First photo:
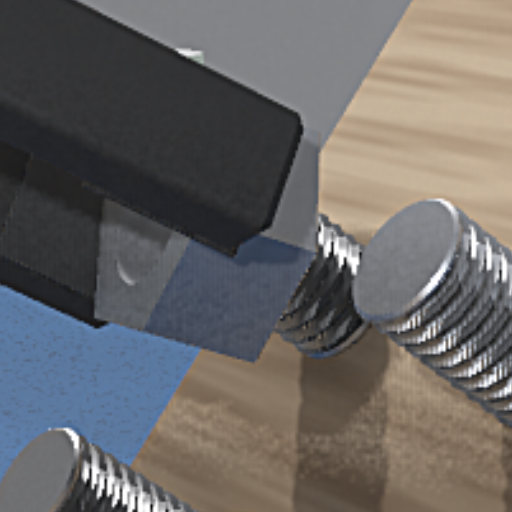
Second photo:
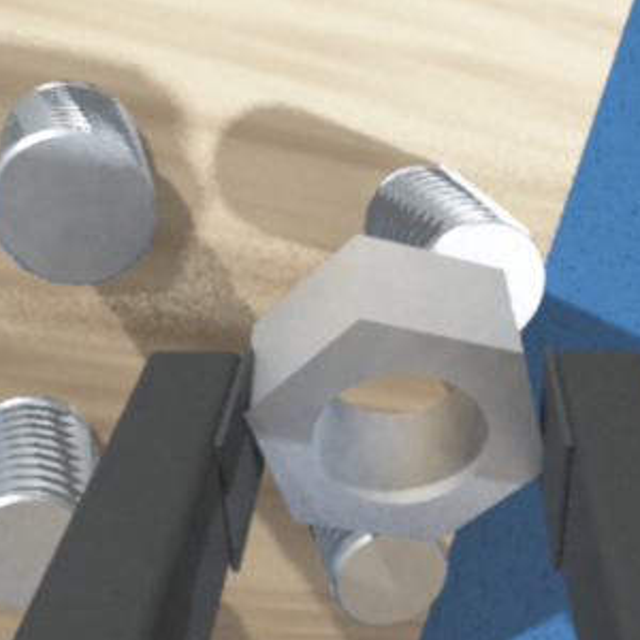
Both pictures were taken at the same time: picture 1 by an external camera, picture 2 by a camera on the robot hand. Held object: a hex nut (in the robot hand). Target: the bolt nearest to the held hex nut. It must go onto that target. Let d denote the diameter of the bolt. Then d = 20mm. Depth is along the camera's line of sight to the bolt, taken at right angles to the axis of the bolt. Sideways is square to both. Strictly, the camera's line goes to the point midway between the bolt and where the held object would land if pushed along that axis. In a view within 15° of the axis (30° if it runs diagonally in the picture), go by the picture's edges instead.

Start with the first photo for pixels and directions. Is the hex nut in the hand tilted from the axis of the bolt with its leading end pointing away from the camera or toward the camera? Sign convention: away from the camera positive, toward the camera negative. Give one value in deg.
-5
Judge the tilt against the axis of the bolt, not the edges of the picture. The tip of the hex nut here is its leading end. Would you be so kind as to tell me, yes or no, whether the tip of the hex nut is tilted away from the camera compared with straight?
No
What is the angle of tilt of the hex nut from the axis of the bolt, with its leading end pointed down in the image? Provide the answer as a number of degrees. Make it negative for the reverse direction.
-18
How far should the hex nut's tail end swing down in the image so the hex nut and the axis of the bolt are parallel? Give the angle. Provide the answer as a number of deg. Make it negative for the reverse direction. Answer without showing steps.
-18
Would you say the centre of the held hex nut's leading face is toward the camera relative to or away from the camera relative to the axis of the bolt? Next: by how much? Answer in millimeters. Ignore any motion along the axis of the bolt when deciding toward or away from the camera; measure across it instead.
12.6 mm away
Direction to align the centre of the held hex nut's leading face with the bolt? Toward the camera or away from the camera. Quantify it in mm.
12.6 mm toward
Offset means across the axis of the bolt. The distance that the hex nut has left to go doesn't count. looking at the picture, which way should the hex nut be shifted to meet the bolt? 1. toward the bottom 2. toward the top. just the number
2
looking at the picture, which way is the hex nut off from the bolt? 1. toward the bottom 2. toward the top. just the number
1
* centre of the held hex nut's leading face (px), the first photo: (261, 243)
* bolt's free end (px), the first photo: (402, 257)
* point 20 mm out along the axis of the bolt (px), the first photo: (301, 177)
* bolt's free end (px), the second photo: (483, 287)
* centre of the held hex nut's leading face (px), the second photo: (395, 353)
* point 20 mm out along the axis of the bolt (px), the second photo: (536, 343)
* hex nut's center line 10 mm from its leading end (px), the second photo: (398, 403)
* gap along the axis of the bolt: 11.4 mm
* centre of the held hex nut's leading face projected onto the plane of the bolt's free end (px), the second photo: (373, 320)
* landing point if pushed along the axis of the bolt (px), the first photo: (318, 286)
